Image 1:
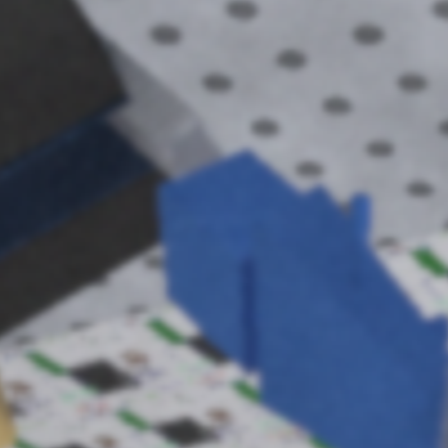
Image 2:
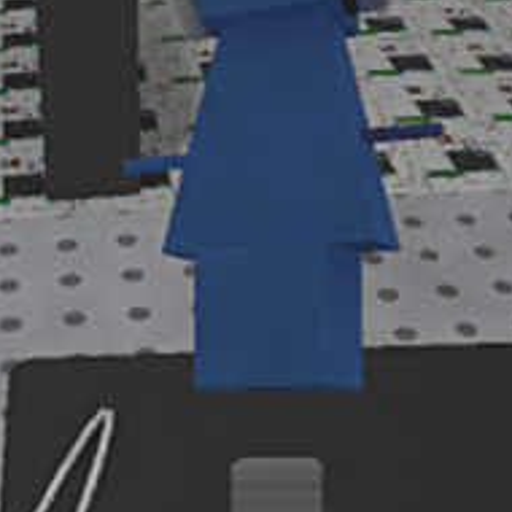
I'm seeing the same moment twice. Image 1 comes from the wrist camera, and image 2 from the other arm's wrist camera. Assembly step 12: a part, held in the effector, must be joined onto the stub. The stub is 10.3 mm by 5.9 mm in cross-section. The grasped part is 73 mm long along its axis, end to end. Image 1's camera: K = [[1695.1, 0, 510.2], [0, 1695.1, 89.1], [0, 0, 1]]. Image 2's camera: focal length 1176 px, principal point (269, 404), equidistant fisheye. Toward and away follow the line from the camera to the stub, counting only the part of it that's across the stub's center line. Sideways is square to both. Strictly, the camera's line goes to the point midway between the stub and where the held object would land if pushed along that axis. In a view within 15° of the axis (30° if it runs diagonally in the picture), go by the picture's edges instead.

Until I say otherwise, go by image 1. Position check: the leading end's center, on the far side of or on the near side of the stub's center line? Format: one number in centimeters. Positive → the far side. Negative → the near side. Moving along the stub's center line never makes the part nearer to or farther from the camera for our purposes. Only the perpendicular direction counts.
-0.05
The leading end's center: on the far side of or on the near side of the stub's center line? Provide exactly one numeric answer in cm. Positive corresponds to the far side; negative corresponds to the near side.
-0.05
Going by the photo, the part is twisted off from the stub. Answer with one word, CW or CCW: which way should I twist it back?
CCW
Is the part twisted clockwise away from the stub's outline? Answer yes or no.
Yes
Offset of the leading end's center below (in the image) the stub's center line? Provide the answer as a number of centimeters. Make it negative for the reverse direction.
0.48
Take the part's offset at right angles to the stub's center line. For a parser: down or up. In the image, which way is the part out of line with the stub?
down
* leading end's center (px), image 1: (207, 223)
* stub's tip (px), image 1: (199, 159)
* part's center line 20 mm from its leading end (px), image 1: (313, 318)
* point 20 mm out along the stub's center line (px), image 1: (299, 246)
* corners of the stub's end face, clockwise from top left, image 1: (168, 148), (198, 122), (229, 169), (200, 194)
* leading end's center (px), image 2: (278, 389)
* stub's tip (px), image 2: (276, 459)
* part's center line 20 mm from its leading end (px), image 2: (279, 216)
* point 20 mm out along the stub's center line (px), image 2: (275, 290)
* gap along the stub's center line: 0.81 cm
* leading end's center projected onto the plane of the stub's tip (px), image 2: (279, 460)
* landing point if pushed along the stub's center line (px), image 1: (168, 188)
